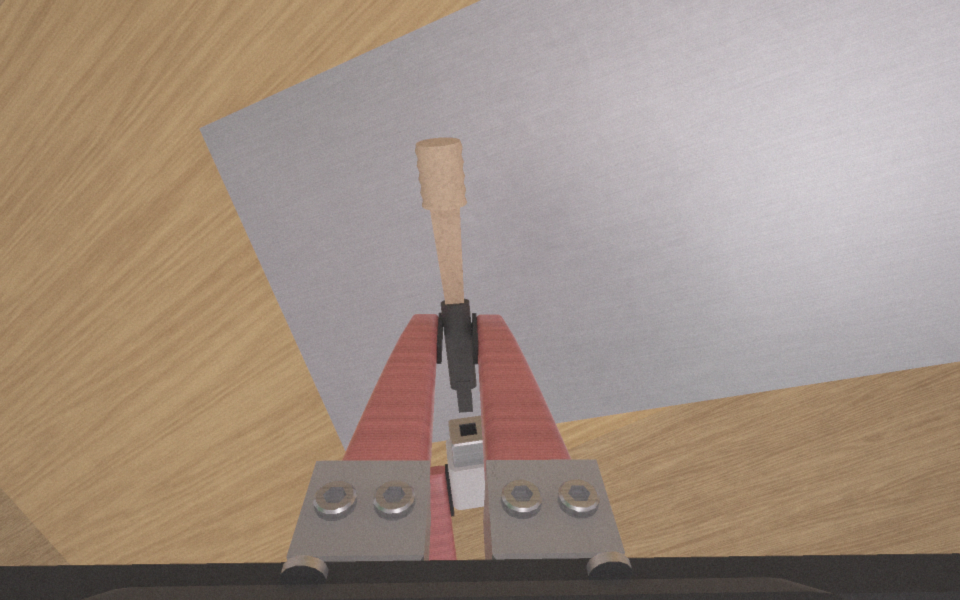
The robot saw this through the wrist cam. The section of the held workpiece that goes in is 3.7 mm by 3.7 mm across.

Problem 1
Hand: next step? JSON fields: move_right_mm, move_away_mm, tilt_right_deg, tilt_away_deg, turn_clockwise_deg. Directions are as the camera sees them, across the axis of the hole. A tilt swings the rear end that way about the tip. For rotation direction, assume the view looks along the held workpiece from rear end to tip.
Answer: {"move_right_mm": 0.0, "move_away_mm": -0.1, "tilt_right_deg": 0, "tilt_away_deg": 0, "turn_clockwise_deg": -5}
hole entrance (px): (468, 429)
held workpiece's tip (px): (465, 407)
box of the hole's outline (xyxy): [459, 423, 476, 435]
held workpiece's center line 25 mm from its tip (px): (457, 329)
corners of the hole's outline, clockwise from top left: (459, 425), (474, 423), (476, 433), (461, 435)
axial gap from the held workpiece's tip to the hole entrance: 7.7 mm
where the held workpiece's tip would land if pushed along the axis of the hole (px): (468, 429)
